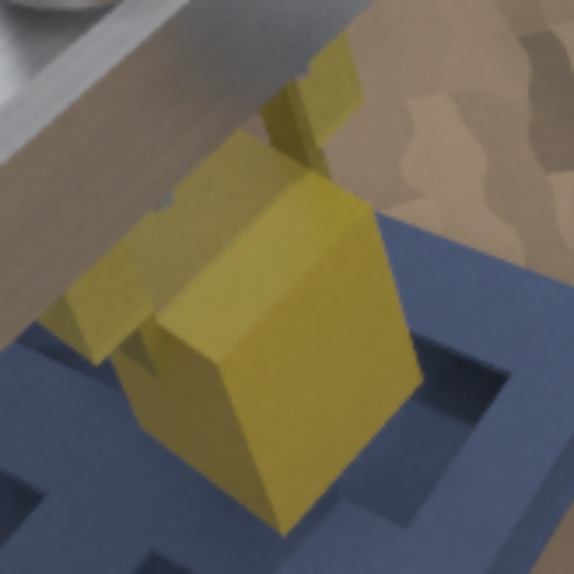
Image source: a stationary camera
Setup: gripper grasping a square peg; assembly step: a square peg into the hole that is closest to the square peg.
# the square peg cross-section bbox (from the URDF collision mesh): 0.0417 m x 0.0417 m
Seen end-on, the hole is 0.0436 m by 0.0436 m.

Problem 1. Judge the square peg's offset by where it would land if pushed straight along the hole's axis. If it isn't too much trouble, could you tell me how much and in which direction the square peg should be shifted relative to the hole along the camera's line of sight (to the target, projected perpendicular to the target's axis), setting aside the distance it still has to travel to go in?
8 mm away from the camera
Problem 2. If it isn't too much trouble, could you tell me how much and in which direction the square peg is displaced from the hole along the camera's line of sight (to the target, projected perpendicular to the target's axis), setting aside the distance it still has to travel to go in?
8 mm toward the camera
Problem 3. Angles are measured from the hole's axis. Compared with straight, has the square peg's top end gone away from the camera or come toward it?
Toward
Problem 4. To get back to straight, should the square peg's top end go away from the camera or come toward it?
Away
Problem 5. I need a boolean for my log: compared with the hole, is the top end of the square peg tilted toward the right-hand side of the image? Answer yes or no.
no
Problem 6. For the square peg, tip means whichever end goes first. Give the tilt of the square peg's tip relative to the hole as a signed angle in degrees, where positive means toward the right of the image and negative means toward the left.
+5°
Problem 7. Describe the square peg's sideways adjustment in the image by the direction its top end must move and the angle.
Right, 5°
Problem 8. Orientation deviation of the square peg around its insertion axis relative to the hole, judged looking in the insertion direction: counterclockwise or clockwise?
clockwise
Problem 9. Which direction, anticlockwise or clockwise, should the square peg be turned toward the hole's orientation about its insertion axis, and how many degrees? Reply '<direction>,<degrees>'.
anticlockwise,10
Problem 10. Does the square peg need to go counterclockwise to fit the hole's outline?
Yes
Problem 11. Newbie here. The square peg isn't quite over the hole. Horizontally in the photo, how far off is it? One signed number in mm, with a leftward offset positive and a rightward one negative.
+19 mm
